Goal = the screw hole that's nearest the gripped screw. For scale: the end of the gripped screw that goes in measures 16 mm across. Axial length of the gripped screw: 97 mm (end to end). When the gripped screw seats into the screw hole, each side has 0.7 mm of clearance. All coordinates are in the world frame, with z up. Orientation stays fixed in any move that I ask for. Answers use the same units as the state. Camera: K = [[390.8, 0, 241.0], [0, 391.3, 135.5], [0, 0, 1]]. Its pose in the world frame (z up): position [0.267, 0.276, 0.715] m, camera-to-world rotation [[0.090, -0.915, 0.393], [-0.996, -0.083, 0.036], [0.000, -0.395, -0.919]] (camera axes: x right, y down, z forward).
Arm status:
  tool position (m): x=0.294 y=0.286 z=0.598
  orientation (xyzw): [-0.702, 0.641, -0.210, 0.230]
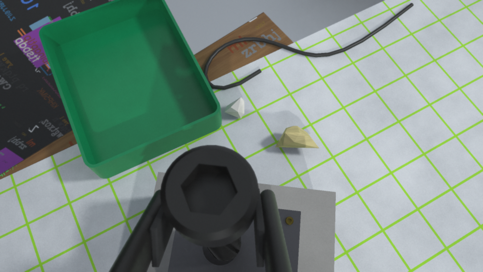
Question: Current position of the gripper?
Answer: x=0.294 y=0.286 z=0.598
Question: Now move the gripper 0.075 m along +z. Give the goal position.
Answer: x=0.294 y=0.286 z=0.673
